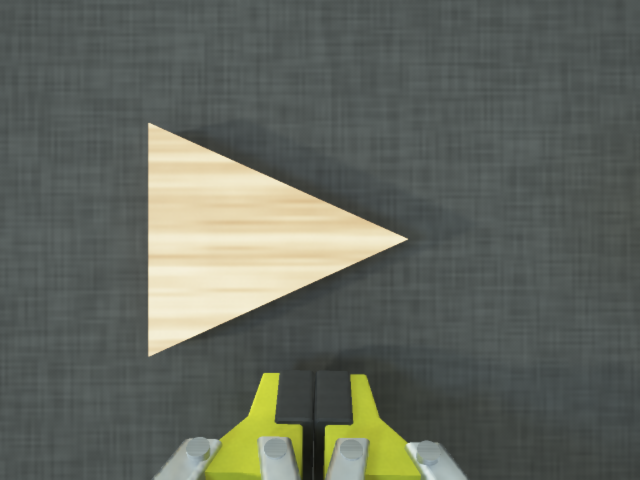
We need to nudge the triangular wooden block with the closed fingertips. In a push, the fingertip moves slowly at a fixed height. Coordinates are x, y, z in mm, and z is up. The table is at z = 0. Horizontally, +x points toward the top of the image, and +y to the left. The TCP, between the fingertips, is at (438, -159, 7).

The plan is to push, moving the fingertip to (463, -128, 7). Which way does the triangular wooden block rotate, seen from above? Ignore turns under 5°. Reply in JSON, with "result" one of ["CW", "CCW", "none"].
{"result": "CW"}

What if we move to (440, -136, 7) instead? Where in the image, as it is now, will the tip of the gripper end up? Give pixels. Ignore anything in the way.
(221, 397)
